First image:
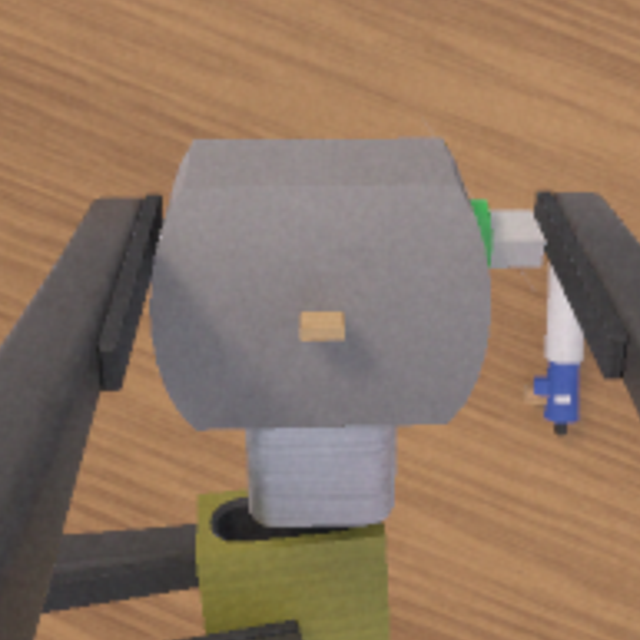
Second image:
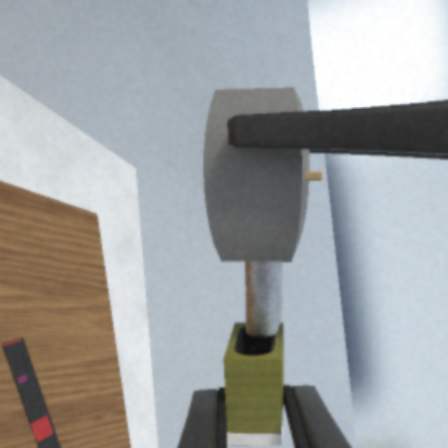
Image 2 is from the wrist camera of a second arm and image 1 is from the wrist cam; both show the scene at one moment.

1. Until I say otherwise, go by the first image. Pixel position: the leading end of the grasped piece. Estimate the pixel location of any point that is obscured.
(321, 508)
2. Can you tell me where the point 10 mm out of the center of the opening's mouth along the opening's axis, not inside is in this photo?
(284, 456)
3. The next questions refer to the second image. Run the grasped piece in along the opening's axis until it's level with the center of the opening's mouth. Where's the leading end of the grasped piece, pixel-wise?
(264, 332)
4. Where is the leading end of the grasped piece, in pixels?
(264, 325)
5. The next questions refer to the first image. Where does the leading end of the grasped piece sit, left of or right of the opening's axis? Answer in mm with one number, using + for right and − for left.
4.7
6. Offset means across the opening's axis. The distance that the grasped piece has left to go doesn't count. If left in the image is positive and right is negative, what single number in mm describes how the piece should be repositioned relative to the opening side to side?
+4.7 mm
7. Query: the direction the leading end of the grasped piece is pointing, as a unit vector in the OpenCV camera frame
[-0.02, 0.92, 0.40]
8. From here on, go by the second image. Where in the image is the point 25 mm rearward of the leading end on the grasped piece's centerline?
(264, 225)
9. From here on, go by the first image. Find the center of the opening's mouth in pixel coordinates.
(289, 514)
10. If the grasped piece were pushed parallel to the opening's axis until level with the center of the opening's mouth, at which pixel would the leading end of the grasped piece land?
(322, 519)
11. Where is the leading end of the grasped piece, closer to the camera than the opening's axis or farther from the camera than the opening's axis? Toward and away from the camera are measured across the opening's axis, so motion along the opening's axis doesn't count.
closer
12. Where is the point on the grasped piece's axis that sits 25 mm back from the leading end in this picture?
(321, 355)
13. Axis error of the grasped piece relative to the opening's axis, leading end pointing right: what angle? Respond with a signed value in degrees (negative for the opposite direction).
-3
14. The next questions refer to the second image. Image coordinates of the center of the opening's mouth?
(256, 338)
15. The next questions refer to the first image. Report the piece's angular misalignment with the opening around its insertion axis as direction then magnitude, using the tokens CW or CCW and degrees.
CW 3
